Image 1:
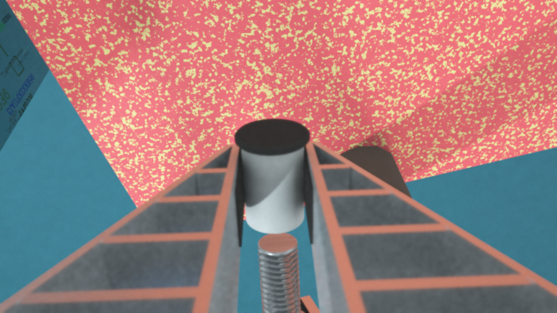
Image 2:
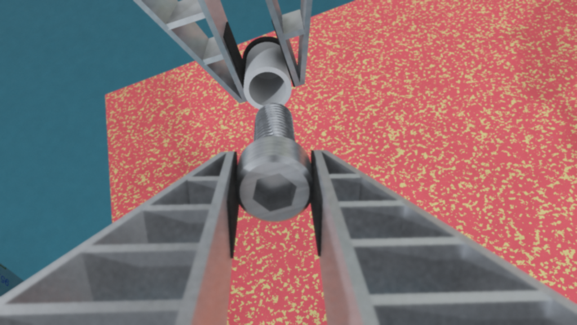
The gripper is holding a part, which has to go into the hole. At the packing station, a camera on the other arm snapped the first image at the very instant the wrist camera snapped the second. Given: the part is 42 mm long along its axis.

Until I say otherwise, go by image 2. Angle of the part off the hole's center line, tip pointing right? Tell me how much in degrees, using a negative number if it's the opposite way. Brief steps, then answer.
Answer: Tip at [273, 119]
30 mm back along its center line: [274, 167]
If it were straight, that would be at [275, 176]
The difference has a component of 0.6 px left
At about 3.91 px/mm, that's 0.6 / 3.91 = 0.2 mm
Its rear end leans asin(0.2 / 30) = 0° that way
Answer: 0

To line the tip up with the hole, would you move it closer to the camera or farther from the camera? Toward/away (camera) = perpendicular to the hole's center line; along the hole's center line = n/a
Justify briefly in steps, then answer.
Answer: Image 2: tip at [273, 119], hole at [267, 89]
Image 1: tip at [277, 242], hole at [275, 216]
Let g be the gap along the axis, d the offset away from image 2's camera, and s the offset to the right in image 2
s ≈ 2.0 mm
In image 2 it looks 9.2 mm out along the axis: 0.43 g + 0.9 d - 0.01 s = 9.2
In image 1 it looks 7.4 mm out along the axis: 0.83 g - 0.53 d - 0.17 s = 7.4
Solving: g = 12.2 mm, d = 4.4 mm
Answer: closer

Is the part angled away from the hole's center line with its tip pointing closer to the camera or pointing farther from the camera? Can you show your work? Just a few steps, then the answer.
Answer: If it were straight, the part would be seen about 29° from end-on
It's seen about 24° from end-on
Its rear end leans 29 - 24 = 5° closer to the camera, so its tip points farther from the camera
Answer: farther
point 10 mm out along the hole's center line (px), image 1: [276, 246]
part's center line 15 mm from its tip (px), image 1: [280, 284]
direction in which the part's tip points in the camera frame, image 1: [-0.05, -0.93, -0.36]
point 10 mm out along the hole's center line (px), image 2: [267, 103]
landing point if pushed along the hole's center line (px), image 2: [273, 101]
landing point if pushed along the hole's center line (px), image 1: [276, 206]

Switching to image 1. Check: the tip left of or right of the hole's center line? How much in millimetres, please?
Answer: 0.5 mm right
